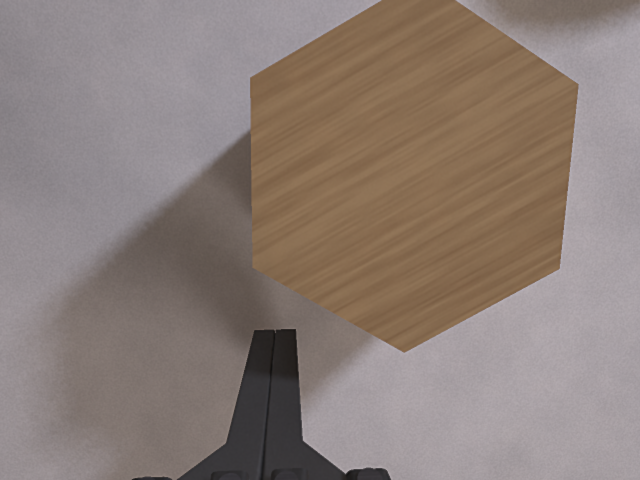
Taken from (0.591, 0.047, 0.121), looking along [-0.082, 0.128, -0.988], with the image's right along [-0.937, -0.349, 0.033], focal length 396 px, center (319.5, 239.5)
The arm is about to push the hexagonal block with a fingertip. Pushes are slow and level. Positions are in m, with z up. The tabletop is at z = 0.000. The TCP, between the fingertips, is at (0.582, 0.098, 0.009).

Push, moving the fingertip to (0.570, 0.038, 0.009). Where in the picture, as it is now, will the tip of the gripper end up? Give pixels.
(386, 178)

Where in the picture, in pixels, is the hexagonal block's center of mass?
(391, 178)

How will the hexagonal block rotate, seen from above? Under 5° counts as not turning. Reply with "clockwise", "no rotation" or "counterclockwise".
no rotation

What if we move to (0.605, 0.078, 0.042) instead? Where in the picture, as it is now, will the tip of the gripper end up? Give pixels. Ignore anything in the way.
(189, 305)

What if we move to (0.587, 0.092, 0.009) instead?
(267, 333)
